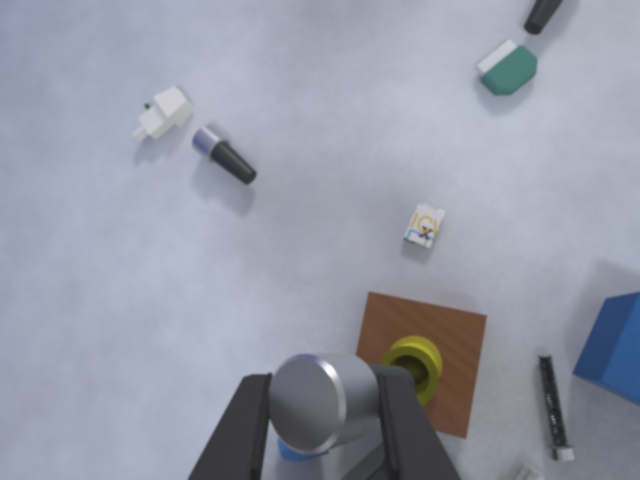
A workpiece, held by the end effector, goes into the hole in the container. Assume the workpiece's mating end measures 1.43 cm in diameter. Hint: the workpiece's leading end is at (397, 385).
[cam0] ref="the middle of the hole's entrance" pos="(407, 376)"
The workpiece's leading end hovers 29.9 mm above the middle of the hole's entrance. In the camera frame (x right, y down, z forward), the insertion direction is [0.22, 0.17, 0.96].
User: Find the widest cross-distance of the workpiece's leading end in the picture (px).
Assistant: 40 px
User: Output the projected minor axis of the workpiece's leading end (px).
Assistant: 34 px
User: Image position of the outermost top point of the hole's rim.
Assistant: (406, 354)
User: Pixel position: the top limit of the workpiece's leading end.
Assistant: (396, 366)
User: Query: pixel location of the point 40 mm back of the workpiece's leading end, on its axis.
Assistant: (319, 400)
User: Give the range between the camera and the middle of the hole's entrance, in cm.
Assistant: 17.3 cm
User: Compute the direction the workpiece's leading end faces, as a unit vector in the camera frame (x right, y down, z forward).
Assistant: [0.55, 0.16, 0.82]
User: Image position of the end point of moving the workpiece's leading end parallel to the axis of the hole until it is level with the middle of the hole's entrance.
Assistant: (402, 376)
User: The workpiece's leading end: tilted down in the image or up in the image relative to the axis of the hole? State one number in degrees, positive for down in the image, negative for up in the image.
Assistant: 1
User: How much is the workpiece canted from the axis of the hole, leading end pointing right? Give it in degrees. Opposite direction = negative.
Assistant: 21
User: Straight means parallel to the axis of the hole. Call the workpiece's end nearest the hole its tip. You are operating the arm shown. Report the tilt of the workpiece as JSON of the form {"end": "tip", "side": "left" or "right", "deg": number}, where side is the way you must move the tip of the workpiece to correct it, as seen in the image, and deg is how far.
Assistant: {"end": "tip", "side": "left", "deg": 21}
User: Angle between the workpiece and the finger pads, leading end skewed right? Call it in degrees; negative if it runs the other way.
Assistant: 33
